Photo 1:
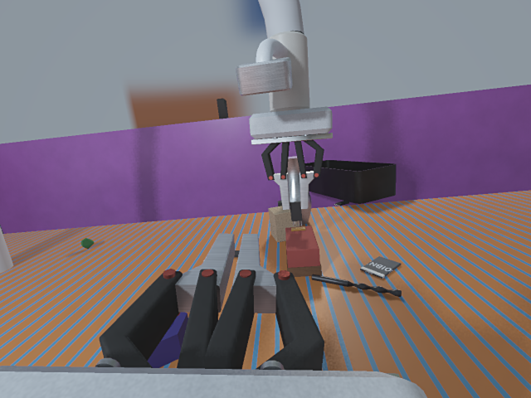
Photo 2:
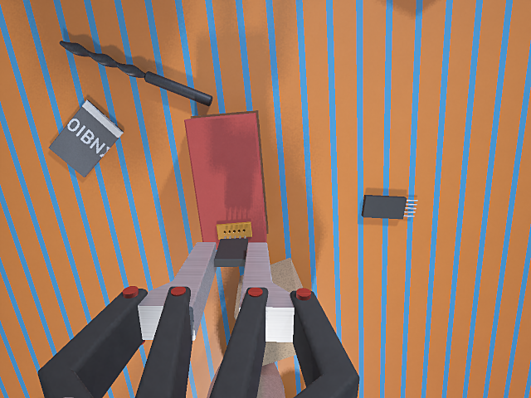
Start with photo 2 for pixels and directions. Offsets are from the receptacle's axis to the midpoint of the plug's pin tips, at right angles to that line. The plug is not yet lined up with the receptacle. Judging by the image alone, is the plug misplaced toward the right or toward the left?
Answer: Toward the right

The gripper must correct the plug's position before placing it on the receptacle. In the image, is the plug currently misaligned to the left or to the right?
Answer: To the right

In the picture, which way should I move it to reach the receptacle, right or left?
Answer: left

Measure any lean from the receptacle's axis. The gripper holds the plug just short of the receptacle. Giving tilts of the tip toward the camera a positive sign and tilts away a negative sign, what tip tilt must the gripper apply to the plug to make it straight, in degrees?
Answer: +4°

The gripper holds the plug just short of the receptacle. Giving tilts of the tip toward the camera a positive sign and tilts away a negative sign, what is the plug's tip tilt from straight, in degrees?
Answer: -4°

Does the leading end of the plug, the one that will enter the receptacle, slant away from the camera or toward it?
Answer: away

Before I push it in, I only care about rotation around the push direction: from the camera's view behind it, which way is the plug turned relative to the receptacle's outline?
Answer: Clockwise

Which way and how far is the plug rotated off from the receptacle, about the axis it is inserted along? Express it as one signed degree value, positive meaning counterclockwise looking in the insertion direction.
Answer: -5°

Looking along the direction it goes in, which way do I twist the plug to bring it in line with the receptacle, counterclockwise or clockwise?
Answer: Twist it 5° counterclockwise.

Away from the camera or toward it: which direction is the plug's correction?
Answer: Toward the camera.
